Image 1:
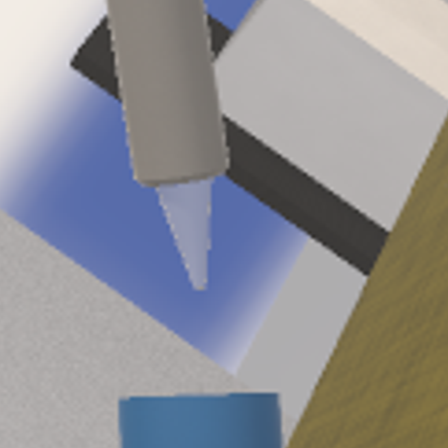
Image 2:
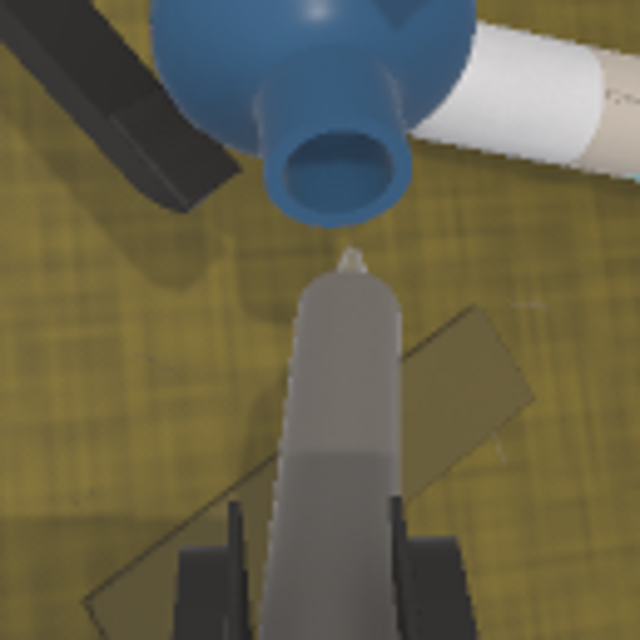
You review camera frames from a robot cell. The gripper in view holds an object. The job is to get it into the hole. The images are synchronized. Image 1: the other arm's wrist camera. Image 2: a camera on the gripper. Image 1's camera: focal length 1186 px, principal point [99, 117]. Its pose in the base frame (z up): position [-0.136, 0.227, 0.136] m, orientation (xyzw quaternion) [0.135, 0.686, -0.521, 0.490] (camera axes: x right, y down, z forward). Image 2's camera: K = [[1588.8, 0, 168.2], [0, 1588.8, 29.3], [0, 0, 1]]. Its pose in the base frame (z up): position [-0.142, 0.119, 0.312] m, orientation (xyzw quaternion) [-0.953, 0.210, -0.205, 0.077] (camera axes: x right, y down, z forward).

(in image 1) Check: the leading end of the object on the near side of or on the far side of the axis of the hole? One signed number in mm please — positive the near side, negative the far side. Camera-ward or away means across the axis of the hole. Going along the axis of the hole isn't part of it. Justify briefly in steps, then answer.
Image 1: leading end at [200, 288], hole at [198, 395]
Image 2: leading end at [352, 251], hole at [338, 173]
Let g be the gap along the axis, d the offset away from image 1's camera, and s the offset to the right in image 1
s ≈ 1.0 mm
In image 1 it looks 14.4 mm out along the axis: 1.0 g - 0.01 d = 14.4
In image 2 it looks 0.0 mm across the axis (right is positive): 0.65 d - 0.76 s = 0.0
Solving: g = 14.4 mm, d = 1.2 mm
Answer: -1.2
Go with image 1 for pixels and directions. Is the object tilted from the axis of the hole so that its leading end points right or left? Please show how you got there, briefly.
Leading end at [200, 288]
30 mm back along its center line: [166, 75]
If it were straight, that would be at [188, 80]
The difference has a component of 21.5 px left
At about 7.14 px/mm, that's 21.5 / 7.14 = 3.0 mm
Its back end leans asin(3.0 / 30) = 6° that way, so its leading end points right
Answer: right
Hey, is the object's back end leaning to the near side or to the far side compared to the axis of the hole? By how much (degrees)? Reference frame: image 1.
near side, 17°
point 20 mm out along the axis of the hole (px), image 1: [190, 247]
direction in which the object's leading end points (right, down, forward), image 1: [0.16, 0.99, 0.05]
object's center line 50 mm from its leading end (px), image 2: [338, 476]
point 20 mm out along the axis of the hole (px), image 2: [356, 272]
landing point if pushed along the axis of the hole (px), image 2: [340, 181]
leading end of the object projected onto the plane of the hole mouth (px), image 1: [206, 395]
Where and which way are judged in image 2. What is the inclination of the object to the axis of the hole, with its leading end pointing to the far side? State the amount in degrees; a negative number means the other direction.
17
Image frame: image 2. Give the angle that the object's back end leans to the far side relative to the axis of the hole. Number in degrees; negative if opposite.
-17
